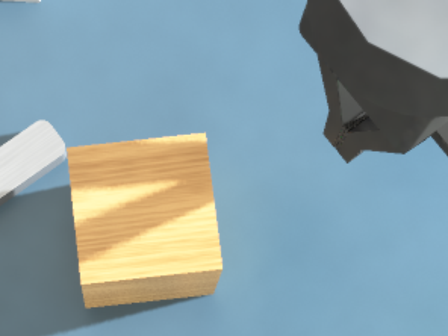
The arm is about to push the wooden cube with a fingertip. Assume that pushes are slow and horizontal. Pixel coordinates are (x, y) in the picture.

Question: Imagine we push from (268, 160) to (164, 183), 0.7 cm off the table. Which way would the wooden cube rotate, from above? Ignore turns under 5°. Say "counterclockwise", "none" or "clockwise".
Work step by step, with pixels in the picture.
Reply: In the picture, it goes mostly left.
The center of mass is at (143, 223). Projected to the push's height, it's at (142, 234).
The push's line passes above the center of mass.
Pushing left, above the center of mass, turns it counterclockwise.
Answer: counterclockwise
